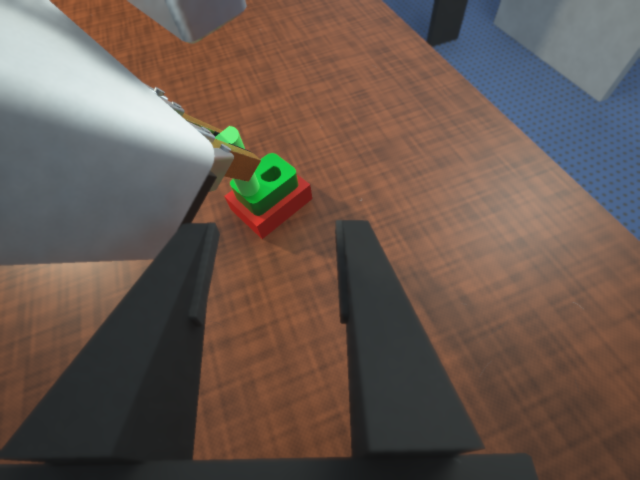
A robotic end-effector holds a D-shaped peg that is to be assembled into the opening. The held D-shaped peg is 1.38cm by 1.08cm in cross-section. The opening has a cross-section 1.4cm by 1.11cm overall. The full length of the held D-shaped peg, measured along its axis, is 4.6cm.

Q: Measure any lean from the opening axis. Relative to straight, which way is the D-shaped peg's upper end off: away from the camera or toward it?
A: Its upper end is off toward the camera.

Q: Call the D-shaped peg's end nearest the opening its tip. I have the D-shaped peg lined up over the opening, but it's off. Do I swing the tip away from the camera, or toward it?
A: Toward the camera.

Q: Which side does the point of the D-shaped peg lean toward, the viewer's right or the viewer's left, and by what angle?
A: The viewer's right, 2°

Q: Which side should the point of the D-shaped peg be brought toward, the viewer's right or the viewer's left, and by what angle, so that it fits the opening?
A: The viewer's left, 2°

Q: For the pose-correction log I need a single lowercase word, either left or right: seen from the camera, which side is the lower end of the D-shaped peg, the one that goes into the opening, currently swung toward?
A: right

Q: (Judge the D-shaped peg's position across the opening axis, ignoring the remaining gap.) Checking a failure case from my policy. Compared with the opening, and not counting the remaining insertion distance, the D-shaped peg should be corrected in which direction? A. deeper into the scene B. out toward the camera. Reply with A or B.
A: A

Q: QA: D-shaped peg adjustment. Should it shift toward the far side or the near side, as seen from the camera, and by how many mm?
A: Far side, 7.3 mm

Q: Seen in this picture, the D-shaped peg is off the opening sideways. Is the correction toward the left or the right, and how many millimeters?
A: Toward the right, 16.3 mm

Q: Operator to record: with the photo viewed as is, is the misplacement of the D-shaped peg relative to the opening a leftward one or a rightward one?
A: Leftward
